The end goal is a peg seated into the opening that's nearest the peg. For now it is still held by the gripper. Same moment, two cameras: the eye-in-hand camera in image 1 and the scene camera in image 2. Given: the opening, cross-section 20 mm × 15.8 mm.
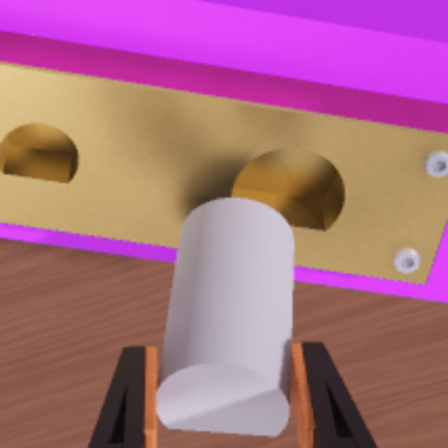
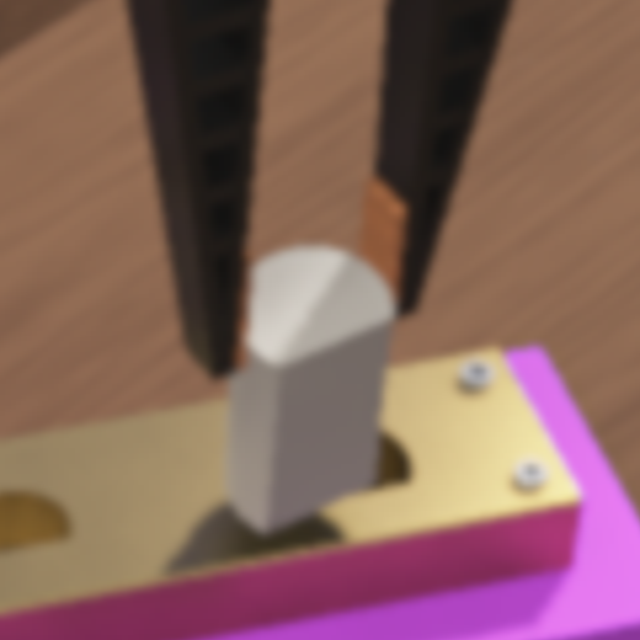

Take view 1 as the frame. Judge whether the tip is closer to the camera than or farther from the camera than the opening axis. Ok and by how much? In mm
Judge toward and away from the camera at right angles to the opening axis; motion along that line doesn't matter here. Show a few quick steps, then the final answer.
View 1: tip at (236, 240), opening at (288, 197)
View 2: tip at (299, 478), opening at (337, 466)
Let g be the gap along the axis, d the offset away from view 1's camera, and s the offset to the right in view 1
s ≈ -9.9 mm
In view 1 it looks 5.8 mm out along the axis: 0.55 g + 0.84 d + 0.04 s = 5.8
In view 2 it looks -2.0 mm out along the axis: 0.75 g - 0.49 d + 0.45 s = -2.0
Solving: g = 5.7 mm, d = 3.7 mm
So: farther, 3.7 mm
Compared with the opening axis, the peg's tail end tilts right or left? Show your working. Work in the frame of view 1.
Tip at (236, 240)
30 mm back along its center line: (224, 382)
If it were straight, that would be at (248, 359)
The difference has a component of 27.8 px left
At about 6.74 px/mm, that's 27.8 / 6.74 = 4.1 mm
Its tail end leans asin(4.1 / 30) = 8° that way, so its tip points right
So: left
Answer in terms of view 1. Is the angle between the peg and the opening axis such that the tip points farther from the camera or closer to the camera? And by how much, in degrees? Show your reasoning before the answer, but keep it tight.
If it were straight, the peg would be seen about 35° from end-on
It's seen about 44° from end-on
Its tail end leans 44 - 35 = 9° farther from the camera, so its tip points closer to the camera
So: closer, 9°
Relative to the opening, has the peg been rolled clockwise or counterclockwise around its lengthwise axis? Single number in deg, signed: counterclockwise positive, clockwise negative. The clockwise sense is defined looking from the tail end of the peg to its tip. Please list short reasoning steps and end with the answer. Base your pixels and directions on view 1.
Across its tip, its midline runs from (180, 237) to (293, 243)
Matched to the opening, that would run from (181, 229) to (292, 251)
So it's rolled about 11° counterclockwise
So: 11
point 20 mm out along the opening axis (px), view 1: (301, 266)
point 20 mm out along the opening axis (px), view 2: (350, 349)
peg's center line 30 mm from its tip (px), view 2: (312, 332)
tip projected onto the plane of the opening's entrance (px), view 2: (295, 510)
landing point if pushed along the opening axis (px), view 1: (235, 221)
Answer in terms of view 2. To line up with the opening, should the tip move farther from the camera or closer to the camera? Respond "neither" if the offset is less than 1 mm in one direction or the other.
farther
